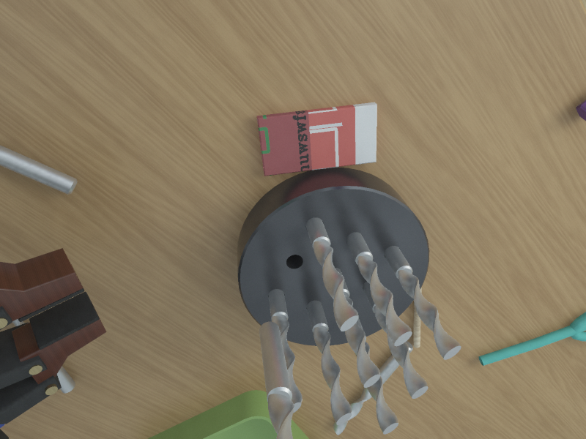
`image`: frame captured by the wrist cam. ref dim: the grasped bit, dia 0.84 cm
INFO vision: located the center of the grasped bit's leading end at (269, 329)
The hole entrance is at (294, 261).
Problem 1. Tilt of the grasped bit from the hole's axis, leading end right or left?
Left

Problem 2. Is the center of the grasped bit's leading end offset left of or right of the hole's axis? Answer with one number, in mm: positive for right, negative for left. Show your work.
Leading end at (269, 329), hole at (294, 261)
Gap along the axis ≈ 44.0 mm
Pushed straight in, it lands at (262, 268)
Its miss has a component of 33.3 px left
Scale that way ≈ 1.98 px/mm
Offset = 33.3 / 1.98 = 16.8 mm
=> -16.8

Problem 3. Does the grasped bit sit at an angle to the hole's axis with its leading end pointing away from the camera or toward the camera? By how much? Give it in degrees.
11 deg away
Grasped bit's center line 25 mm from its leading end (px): (275, 367)
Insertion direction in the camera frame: [-0.13, -0.48, 0.87]
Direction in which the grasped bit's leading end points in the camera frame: [-0.14, -0.31, 0.94]
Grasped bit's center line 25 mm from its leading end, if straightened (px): (274, 377)
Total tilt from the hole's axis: 11 deg
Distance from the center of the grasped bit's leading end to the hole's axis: 16.8 mm
